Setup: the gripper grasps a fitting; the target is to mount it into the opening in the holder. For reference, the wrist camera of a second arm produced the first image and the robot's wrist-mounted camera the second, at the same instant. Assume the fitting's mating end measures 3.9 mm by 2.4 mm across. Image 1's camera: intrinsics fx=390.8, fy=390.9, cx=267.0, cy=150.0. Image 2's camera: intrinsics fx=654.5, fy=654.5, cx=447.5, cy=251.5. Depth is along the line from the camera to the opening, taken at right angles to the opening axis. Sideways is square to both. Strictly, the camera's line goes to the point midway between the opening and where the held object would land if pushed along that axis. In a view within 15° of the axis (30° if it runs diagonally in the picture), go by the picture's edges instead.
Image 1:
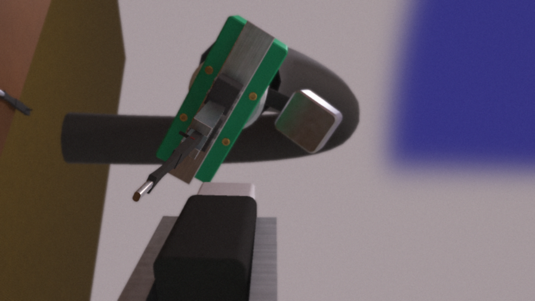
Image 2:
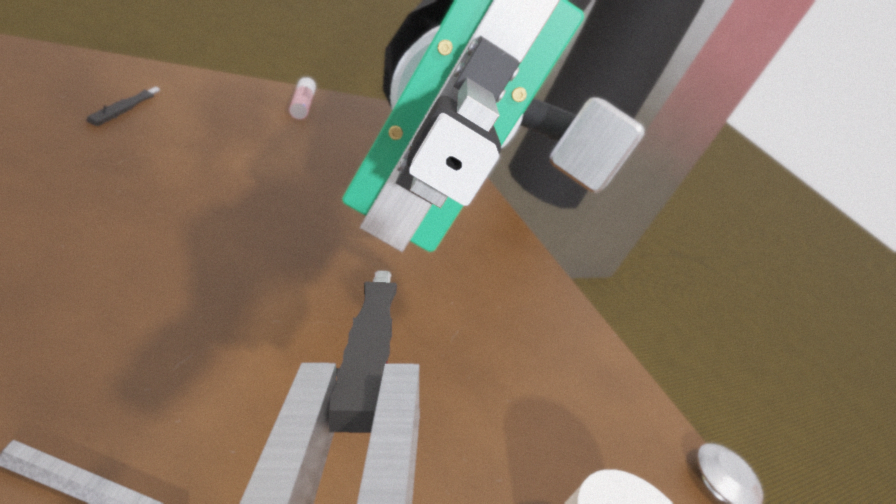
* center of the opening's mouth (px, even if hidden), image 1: (228, 209)
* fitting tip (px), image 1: (136, 196)
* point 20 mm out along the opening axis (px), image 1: (237, 180)
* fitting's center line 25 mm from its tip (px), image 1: (166, 167)
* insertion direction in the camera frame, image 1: [-0.05, 0.34, -0.94]
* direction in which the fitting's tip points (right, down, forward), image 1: [-0.14, 0.33, -0.93]
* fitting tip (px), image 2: (382, 275)
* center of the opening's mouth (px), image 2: (453, 163)
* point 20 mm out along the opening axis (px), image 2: (454, 182)
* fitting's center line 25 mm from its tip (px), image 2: (375, 311)
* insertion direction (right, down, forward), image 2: [0.01, -0.34, 0.94]
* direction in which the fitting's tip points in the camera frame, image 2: [-0.04, -0.26, 0.96]
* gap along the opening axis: 8.9 mm
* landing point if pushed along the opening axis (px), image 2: (386, 262)
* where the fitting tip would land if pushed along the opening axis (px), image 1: (125, 210)
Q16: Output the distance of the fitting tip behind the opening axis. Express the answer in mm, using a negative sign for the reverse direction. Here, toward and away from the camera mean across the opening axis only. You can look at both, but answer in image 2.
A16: +28.4
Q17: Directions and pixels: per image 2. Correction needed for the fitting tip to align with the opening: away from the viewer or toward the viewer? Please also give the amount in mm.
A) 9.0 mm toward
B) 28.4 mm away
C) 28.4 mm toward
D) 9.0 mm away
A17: C
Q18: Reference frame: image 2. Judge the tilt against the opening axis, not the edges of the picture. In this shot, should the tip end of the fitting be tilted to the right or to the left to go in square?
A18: It should be tilted to the right.
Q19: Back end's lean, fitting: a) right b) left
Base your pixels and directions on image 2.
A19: a
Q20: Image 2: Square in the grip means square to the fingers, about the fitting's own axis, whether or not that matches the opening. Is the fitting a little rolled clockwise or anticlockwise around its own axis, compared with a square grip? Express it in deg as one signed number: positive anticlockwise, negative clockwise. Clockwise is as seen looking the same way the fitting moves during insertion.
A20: -2.1
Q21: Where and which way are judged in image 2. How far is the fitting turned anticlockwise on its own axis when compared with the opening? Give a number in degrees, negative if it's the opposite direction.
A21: +28.5
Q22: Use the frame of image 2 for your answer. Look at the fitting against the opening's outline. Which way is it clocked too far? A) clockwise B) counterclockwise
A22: B
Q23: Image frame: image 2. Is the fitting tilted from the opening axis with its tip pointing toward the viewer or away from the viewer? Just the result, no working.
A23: away
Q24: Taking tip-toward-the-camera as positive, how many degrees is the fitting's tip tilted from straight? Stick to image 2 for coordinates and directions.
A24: -4.7 degrees
